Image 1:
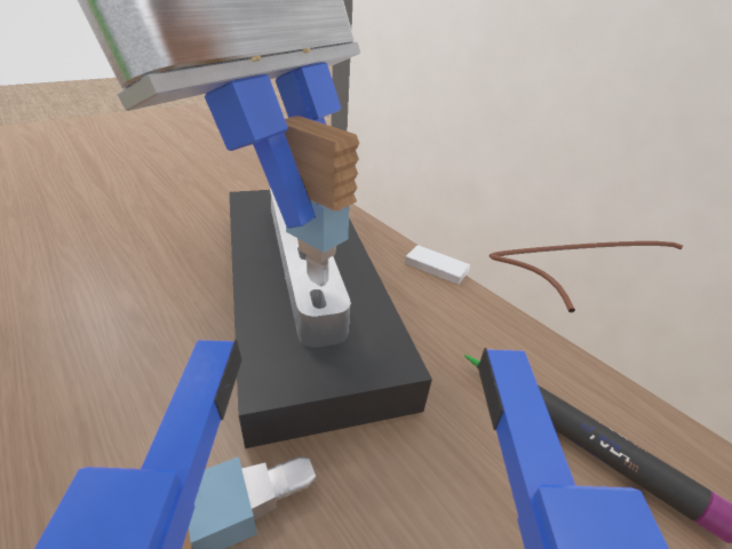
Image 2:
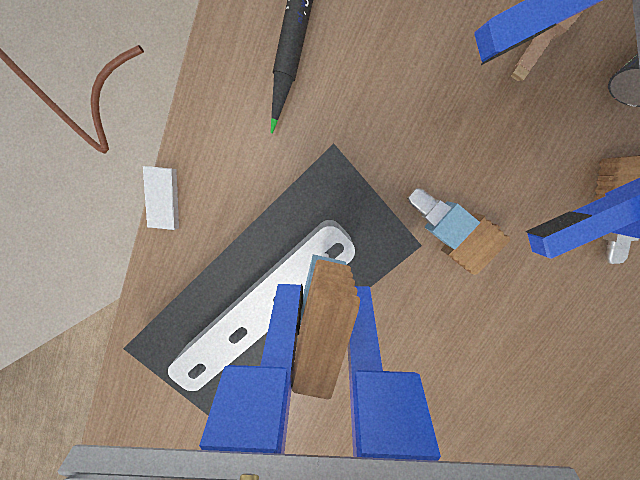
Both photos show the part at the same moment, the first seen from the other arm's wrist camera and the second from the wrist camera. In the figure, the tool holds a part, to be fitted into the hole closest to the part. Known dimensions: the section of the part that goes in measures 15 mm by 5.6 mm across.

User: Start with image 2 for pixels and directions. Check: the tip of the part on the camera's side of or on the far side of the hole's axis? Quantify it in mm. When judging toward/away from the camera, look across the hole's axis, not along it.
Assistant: far side, 4 mm

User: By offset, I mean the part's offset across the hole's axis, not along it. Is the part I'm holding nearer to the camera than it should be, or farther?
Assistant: It's farther than it should be.

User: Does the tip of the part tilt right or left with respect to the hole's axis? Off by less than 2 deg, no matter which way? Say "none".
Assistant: none

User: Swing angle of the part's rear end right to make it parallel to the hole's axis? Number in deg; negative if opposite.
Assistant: -1

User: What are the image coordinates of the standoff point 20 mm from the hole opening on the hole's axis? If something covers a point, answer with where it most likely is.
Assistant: (333, 263)

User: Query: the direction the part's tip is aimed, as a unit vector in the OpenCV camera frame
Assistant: [0.01, -0.26, 0.96]

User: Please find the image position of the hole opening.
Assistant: (332, 253)

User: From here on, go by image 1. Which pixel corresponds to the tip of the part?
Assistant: (317, 281)

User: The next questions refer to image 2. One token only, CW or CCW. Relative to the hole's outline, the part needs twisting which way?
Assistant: CW

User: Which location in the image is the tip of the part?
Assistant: (322, 261)

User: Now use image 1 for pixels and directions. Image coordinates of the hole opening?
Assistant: (317, 298)

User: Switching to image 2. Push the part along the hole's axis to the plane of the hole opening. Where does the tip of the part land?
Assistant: (323, 259)

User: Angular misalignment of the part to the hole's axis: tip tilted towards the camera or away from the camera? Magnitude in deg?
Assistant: towards, 1 deg

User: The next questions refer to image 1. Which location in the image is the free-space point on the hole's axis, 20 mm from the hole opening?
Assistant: (318, 269)

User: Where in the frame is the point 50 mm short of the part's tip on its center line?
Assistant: (316, 201)

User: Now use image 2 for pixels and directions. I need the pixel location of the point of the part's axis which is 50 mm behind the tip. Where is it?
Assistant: (323, 299)

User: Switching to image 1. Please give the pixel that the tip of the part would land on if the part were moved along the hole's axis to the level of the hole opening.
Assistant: (317, 289)

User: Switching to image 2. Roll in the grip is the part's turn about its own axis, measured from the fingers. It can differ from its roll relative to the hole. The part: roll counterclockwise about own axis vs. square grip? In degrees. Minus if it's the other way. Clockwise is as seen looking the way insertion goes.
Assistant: -12
